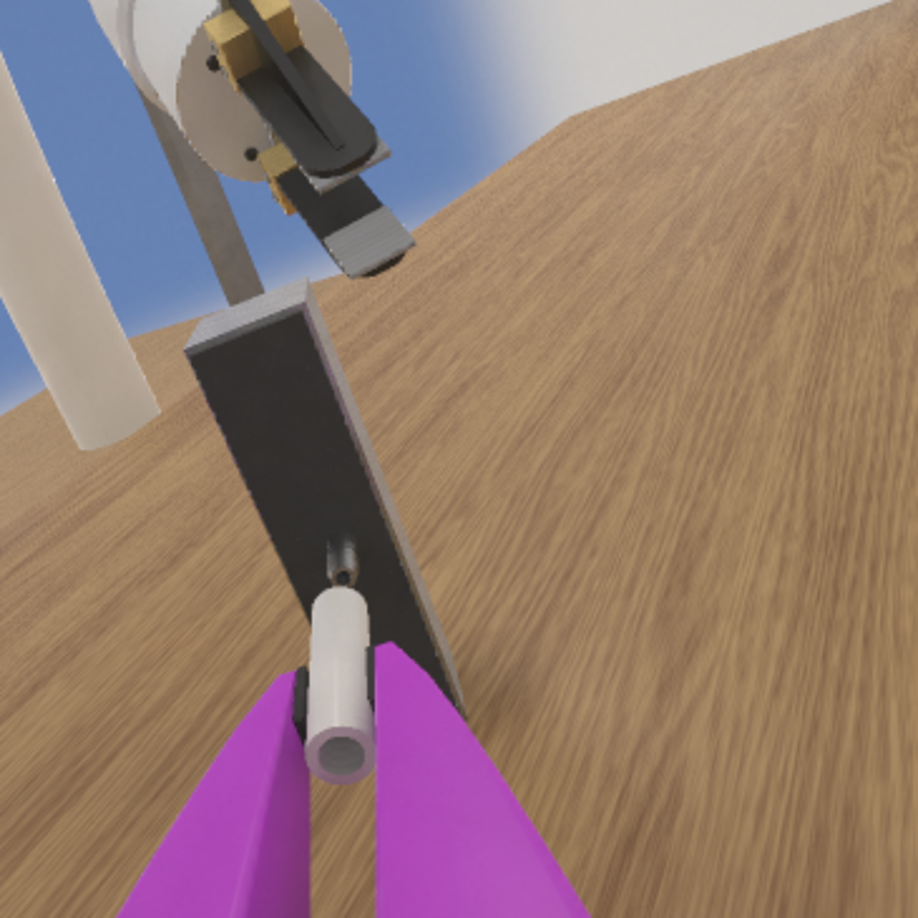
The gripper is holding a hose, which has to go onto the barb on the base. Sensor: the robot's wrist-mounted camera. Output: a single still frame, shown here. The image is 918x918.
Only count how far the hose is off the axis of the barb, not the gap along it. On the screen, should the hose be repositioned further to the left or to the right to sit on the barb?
It should be repositioned further to the right.

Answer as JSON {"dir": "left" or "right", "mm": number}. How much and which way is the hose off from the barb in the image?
{"dir": "left", "mm": 1.0}

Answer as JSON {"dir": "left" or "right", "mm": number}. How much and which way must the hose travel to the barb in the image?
{"dir": "right", "mm": 1.0}
